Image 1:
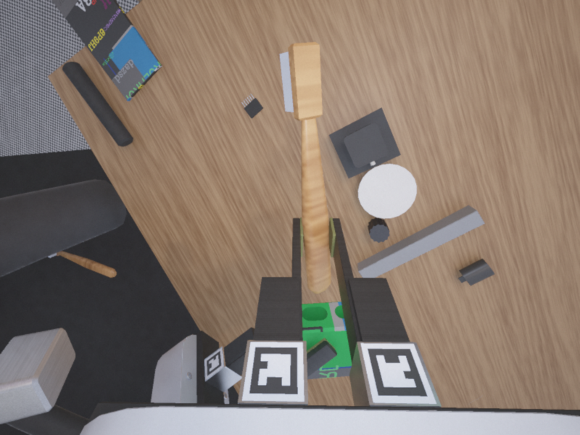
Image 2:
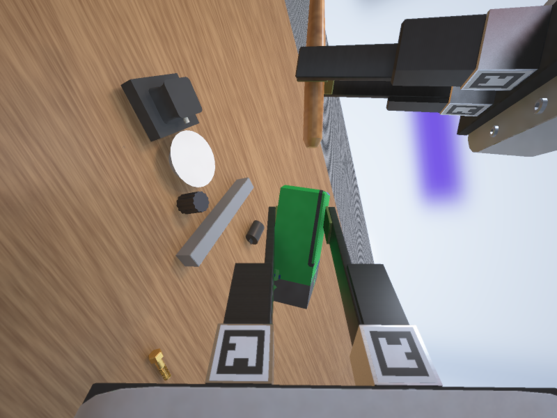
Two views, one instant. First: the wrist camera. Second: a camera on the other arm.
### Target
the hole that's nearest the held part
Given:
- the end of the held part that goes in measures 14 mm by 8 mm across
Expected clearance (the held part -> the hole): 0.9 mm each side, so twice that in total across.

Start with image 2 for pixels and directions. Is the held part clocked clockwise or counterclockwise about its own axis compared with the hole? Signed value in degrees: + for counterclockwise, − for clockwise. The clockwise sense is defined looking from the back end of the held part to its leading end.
24.3
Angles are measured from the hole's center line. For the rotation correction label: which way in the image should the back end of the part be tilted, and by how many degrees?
Right, 6.9°
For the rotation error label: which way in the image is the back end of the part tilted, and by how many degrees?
Left, 6.9°
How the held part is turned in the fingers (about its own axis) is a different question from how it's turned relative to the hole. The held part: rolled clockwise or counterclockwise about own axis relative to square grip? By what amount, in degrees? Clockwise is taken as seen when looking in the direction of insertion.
Counterclockwise, 29.4 deg
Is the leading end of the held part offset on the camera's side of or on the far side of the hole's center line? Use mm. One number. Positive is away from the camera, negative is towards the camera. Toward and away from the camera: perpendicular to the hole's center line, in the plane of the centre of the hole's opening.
1.7
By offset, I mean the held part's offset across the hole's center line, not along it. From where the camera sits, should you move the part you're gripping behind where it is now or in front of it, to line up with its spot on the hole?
In front
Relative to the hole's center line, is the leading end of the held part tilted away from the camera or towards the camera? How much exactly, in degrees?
Away, 4.6 deg
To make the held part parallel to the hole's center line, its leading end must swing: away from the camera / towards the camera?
Towards
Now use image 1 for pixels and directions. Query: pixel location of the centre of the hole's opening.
(314, 313)
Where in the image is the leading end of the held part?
(319, 289)
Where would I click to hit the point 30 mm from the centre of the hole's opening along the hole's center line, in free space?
(317, 278)
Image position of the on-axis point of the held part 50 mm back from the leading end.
(314, 209)
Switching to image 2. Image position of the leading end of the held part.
(312, 147)
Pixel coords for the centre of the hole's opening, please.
(305, 188)
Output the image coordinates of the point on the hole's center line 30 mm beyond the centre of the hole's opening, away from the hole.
(314, 129)
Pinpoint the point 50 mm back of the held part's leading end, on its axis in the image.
(315, 42)
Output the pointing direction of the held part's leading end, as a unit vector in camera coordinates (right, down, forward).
[-0.01, 0.99, 0.14]
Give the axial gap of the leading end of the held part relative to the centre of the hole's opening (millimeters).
21.4 mm
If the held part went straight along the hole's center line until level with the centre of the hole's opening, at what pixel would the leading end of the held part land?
(305, 188)
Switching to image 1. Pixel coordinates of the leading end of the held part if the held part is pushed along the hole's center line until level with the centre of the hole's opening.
(317, 313)
